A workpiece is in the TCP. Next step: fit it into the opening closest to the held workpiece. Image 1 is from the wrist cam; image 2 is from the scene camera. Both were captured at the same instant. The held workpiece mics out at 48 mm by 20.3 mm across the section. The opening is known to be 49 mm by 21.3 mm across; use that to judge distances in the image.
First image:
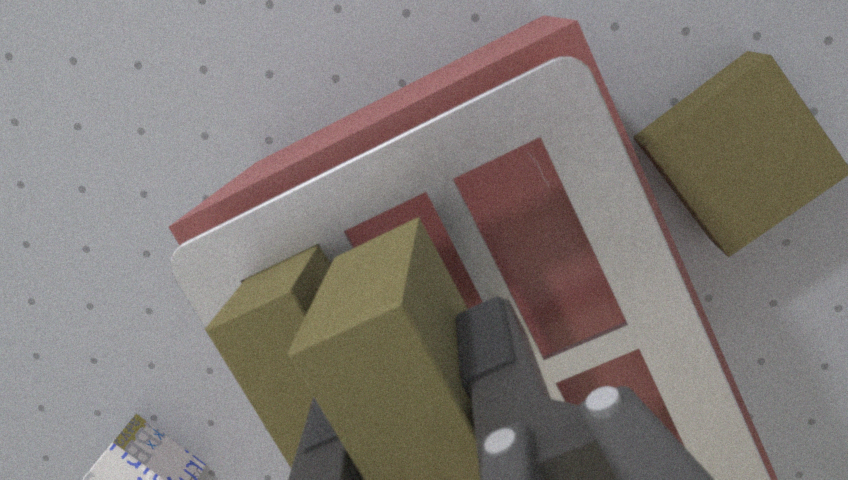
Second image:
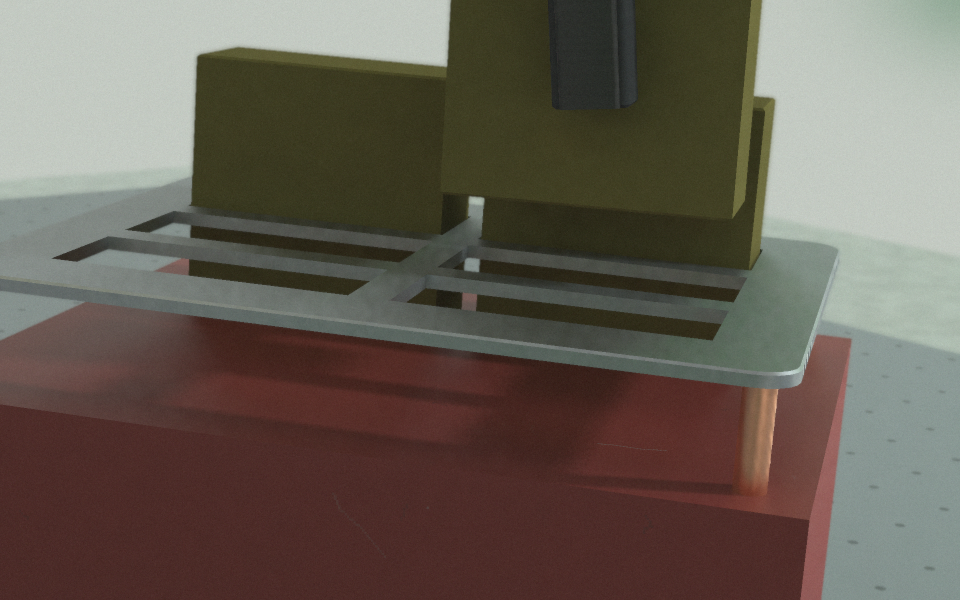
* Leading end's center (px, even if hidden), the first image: (428, 330)
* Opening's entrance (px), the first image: (432, 302)
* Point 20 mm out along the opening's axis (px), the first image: (428, 338)
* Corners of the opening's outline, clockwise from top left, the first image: (343, 231), (426, 191), (518, 371), (438, 404)
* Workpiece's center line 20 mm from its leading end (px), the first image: (423, 373)
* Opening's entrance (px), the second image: (594, 272)
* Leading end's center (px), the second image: (594, 198)
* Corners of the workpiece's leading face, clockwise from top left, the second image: (443, 194), (471, 178), (741, 203), (729, 221)
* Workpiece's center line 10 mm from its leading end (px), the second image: (598, 139)
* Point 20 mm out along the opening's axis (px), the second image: (604, 154)
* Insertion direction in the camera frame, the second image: [-0.07, 0.97, 0.22]
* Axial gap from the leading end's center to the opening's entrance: 12.2 mm
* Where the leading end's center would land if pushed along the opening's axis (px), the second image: (588, 270)
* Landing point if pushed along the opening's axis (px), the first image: (430, 309)
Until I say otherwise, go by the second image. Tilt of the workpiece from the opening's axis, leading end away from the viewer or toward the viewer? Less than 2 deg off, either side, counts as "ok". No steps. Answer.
ok
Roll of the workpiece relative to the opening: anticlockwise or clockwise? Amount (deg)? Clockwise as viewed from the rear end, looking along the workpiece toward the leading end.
0 deg
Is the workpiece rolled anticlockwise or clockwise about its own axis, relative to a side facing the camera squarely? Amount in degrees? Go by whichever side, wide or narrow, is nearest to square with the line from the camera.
9 deg clockwise
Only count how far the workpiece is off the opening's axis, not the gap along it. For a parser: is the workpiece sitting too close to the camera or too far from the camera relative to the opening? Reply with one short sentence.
It is too far from the camera.
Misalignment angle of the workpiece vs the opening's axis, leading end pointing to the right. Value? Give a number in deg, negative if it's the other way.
+1
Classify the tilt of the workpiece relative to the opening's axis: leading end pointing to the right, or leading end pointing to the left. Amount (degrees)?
1 deg right
